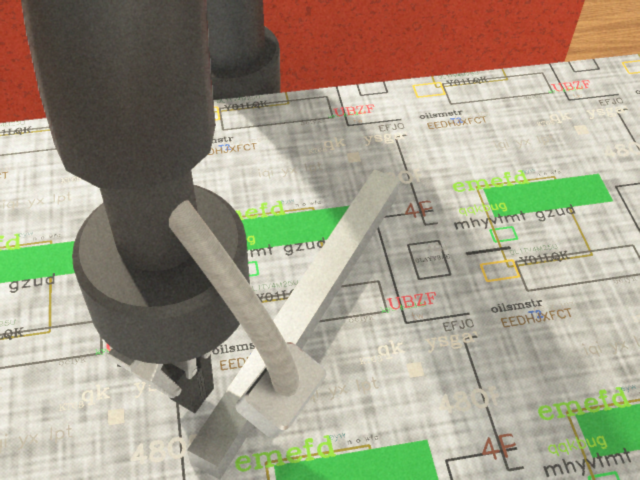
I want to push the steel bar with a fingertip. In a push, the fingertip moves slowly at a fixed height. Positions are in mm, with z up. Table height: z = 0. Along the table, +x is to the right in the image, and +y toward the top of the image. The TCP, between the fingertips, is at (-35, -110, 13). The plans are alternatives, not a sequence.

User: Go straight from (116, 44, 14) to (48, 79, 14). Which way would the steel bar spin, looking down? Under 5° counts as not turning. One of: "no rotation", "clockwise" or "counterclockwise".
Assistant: counterclockwise

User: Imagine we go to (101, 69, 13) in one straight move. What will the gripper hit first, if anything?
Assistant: The steel bar

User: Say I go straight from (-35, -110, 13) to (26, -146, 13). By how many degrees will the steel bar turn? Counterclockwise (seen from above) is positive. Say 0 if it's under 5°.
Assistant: 22
